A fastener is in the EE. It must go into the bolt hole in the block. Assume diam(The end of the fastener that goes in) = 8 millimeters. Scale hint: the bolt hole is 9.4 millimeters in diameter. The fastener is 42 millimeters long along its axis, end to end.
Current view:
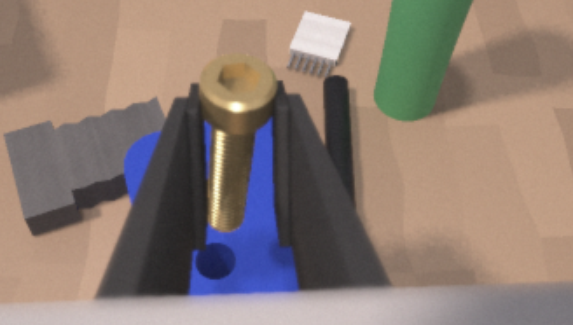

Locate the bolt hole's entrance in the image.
(215, 260)
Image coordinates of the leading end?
(225, 216)
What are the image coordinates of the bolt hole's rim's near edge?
(216, 279)
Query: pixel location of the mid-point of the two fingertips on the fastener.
(239, 145)
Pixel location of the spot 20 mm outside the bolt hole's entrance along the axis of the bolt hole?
(211, 218)
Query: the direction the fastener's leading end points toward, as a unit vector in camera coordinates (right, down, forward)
[-0.09, 0.61, 0.79]
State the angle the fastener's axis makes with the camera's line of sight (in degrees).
32°
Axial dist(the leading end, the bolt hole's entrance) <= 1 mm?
No
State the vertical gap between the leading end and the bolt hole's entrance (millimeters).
22.9 mm
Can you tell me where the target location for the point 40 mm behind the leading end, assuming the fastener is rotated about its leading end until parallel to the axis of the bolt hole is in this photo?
(218, 91)
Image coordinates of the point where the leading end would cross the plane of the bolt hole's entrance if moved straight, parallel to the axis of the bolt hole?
(227, 266)
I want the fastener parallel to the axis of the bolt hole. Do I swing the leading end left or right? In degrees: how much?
Right, 5°
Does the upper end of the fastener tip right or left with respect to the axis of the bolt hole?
Right
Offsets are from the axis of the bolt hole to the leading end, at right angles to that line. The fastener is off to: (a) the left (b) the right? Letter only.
b
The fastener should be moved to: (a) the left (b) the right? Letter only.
a
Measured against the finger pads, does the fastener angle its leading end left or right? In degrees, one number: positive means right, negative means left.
-5
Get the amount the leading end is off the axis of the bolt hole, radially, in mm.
3.2 mm
